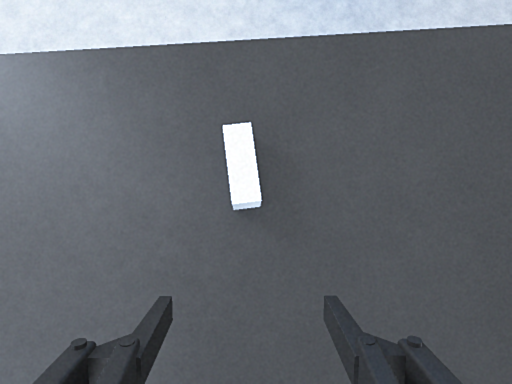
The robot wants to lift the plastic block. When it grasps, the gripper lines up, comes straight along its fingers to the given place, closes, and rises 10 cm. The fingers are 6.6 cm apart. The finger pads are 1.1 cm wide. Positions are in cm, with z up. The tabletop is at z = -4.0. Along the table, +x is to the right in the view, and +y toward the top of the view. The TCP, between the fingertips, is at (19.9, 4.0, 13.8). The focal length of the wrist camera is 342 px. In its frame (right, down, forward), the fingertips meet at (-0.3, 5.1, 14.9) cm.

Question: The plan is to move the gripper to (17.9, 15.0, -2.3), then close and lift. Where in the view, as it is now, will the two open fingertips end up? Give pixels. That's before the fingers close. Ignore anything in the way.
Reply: (193, 168) and (262, 168)

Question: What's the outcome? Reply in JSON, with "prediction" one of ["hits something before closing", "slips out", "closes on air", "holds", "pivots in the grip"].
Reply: {"prediction": "holds"}
